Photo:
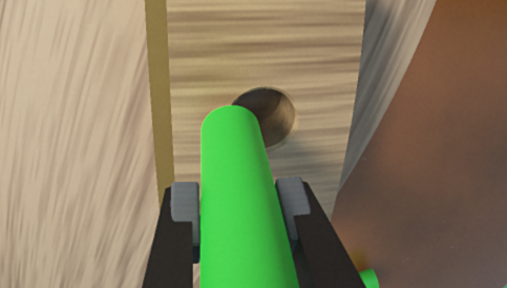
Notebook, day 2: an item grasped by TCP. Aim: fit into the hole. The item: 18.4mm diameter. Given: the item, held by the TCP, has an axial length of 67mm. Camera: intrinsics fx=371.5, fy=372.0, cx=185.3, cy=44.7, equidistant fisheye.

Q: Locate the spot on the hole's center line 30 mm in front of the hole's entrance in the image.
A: (283,175)
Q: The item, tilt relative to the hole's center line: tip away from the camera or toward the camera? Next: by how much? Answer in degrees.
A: toward, 1.2°
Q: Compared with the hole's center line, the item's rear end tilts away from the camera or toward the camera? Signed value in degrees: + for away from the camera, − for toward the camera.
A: 1.2
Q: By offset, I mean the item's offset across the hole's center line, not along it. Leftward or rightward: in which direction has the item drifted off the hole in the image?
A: Leftward
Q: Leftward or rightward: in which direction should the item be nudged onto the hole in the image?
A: Rightward
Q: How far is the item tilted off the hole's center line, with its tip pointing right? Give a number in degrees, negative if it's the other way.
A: 2.4
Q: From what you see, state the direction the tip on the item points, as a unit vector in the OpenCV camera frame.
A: [0.04, -0.32, 0.95]
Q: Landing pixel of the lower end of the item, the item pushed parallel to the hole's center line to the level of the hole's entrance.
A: (228,122)
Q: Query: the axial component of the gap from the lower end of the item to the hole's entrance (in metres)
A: 0.0057 m
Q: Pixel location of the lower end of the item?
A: (230,131)
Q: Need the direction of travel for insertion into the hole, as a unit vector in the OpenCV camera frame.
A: [0.00, -0.28, 0.96]
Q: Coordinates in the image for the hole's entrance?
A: (262,121)
